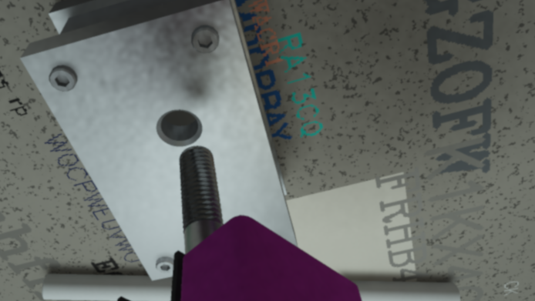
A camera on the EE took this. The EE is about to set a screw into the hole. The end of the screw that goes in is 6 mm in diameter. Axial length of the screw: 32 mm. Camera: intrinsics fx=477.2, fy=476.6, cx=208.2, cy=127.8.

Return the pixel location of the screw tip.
(196, 157)
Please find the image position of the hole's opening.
(179, 128)
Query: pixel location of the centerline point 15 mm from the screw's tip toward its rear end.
(203, 227)
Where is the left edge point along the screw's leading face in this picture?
(179, 158)
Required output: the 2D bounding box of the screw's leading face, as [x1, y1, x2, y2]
[179, 145, 213, 170]
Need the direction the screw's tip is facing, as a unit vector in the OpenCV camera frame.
[-0.09, -0.62, 0.78]
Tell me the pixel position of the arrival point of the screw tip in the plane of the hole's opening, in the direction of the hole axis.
(196, 120)
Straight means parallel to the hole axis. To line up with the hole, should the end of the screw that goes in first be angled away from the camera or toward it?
away
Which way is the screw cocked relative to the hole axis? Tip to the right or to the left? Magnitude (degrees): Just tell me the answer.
Left, 4°
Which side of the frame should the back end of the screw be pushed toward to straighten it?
Left
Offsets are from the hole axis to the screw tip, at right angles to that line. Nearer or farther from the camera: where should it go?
farther
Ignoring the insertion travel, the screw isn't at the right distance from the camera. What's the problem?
It's too close to the camera.
